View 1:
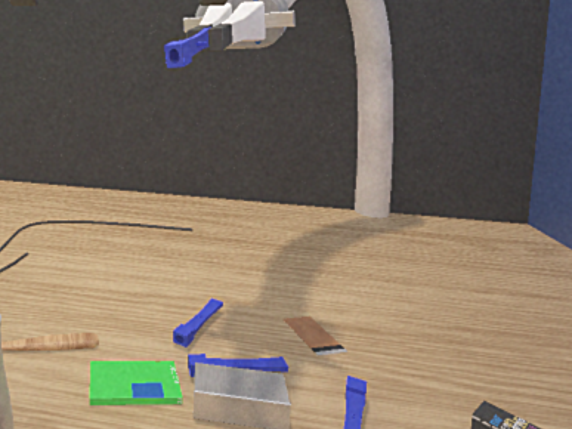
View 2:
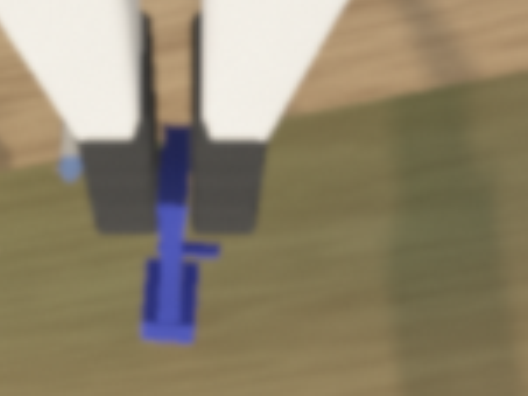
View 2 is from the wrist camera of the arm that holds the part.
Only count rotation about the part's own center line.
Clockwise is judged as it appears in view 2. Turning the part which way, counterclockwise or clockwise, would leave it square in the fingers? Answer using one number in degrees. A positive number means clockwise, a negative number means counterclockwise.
-4
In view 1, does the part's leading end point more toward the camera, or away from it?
toward
